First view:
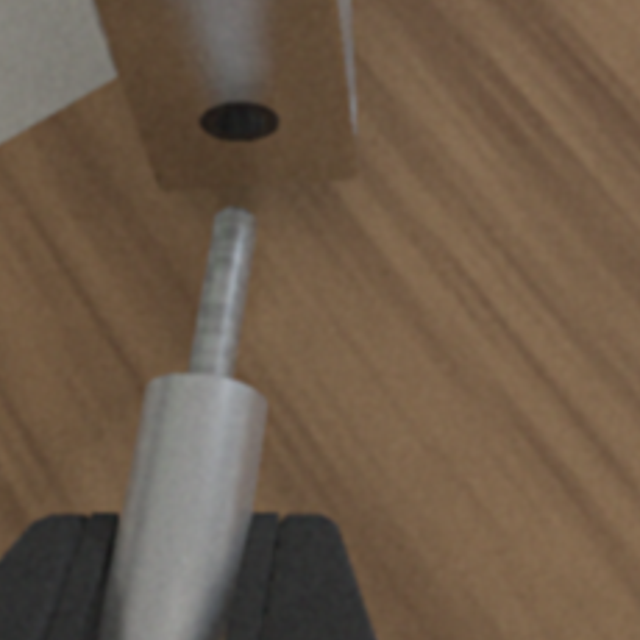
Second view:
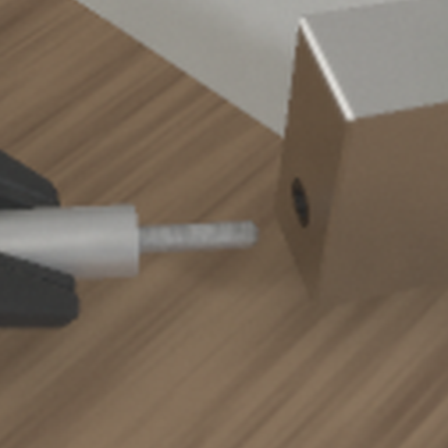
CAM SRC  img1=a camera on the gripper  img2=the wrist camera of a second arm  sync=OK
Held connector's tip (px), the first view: (237, 214)
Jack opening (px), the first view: (239, 122)
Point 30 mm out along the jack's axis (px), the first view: (240, 445)
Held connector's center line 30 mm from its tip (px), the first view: (183, 537)
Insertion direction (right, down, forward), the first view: [-0.05, -0.86, 0.51]
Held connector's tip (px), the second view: (255, 234)
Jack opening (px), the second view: (300, 202)
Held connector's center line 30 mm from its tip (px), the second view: (52, 244)
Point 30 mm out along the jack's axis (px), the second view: (97, 242)
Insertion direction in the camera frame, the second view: [0.96, -0.18, 0.22]
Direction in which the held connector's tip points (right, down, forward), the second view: [0.99, -0.04, 0.16]
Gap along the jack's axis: 6.0 mm
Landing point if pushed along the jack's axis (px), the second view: (293, 226)
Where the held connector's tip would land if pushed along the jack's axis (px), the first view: (237, 158)
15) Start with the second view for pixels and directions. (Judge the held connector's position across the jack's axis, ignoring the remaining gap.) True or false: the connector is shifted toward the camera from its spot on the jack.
False
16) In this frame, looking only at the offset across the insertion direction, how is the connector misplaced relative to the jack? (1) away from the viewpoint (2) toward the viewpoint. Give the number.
1
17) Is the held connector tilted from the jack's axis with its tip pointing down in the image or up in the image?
Down
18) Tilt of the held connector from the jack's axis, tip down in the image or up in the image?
Down
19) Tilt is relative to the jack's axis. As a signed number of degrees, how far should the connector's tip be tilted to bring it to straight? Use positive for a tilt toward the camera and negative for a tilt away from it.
-2.7°
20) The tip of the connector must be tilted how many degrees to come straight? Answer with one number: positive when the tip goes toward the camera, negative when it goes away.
-2.7°
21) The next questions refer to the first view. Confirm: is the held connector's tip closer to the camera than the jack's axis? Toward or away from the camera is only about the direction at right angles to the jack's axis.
No
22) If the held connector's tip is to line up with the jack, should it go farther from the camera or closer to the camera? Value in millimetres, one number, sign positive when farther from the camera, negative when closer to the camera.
-6.8
